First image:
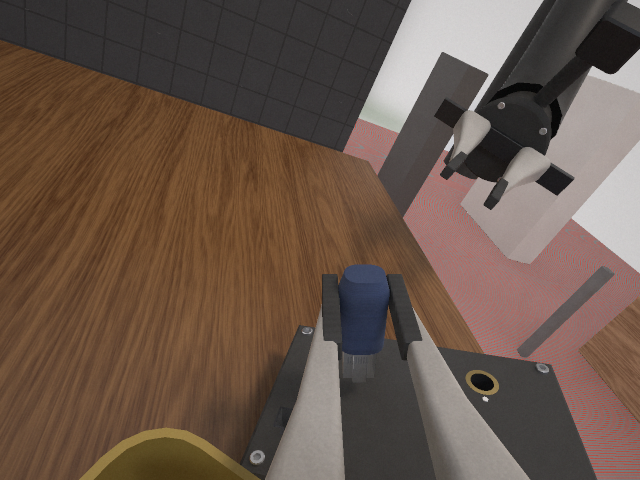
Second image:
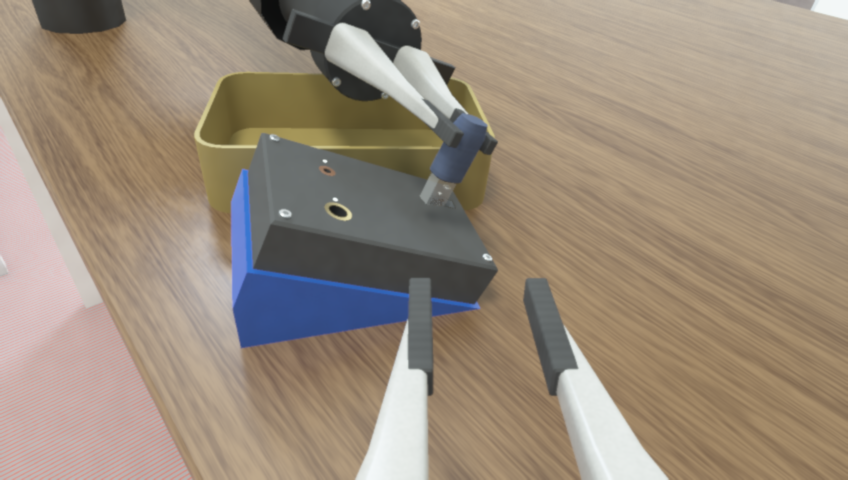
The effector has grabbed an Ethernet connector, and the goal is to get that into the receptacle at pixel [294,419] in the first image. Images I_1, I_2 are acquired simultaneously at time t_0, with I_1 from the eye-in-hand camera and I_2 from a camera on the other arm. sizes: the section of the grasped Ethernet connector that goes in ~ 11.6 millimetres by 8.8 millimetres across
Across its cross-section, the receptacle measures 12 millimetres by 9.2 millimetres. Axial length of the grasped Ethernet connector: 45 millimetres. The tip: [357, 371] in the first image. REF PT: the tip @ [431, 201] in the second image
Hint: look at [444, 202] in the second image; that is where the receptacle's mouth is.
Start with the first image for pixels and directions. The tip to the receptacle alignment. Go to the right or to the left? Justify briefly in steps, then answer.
Tip at [357, 371], receptacle at [294, 419]
Gap along the axis ≈ 8.8 mm
Pushed straight in, it lands at [356, 387]
Its miss has a component of 62.2 px to the right
Scale that way ≈ 2.69 px/mm
Offset = 62.2 / 2.69 = 23.1 mm
Final answer: Left
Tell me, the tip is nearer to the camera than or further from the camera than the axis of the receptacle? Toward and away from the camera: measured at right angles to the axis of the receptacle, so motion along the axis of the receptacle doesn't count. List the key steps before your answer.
The first image: tip at [357, 371], receptacle at [294, 419]
The second image: tip at [431, 201], receptacle at [444, 202]
Let g be the gap along the axis, d the offset away from the first image's camera, and s the offset to the right in the first image
s ≈ 23.2 mm
In the first image it looks 14.6 mm out along the axis: 0.6 g + 0.79 d - 0.1 s = 14.6
In the second image it looks -2.8 mm out along the axis: 0.91 g - 0.28 d - 0.29 s = -2.8
Solving: g = 8.8 mm, d = 14.7 mm
Final answer: Further
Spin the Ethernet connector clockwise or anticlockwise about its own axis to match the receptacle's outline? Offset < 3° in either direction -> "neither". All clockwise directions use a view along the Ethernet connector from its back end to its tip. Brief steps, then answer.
Across its tip, its midline runs from [342, 371] to [373, 371]
Matched to the receptacle, that would run from [342, 368] to [373, 374]
So it's rolled about 13° anticlockwise
Final answer: Clockwise
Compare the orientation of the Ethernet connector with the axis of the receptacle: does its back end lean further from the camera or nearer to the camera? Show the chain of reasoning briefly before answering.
If it were straight, the Ethernet connector would be seen about 43° from end-on
It's seen about 41° from end-on
Its back end leans 43 - 41 = 2° nearer to the camera, so its tip points further from the camera
Final answer: Nearer
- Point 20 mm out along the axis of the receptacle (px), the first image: [292, 379]
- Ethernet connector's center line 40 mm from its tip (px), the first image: [364, 285]
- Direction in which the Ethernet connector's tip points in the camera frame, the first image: [0.00, 0.87, 0.50]
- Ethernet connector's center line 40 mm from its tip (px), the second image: [469, 129]
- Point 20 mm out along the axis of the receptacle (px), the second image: [462, 172]
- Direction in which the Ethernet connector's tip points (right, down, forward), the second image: [-0.42, 0.79, 0.45]
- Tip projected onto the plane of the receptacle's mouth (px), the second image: [423, 215]
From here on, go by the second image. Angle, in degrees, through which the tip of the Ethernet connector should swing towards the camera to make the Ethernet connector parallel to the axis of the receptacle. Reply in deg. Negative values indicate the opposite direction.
-1
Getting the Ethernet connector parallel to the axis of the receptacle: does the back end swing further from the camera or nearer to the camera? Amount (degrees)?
Nearer, 1°
